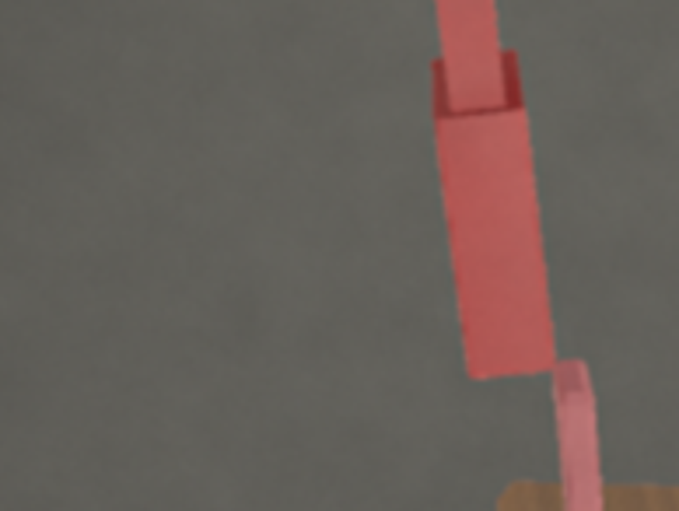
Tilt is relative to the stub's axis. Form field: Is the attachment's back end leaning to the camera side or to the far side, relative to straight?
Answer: The back end leans 3° to the camera side.
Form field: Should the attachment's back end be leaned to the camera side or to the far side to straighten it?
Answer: The back end should be leaned 3° to the far side.
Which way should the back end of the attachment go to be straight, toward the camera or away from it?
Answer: Away from the camera, by 3°.
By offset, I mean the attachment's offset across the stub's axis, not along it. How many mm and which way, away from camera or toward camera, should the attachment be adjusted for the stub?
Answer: 2.8 mm away from the camera.
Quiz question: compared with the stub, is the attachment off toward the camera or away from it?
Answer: Toward it
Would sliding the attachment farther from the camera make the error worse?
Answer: No
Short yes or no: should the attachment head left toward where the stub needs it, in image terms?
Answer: No
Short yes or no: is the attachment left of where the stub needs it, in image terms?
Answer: Yes
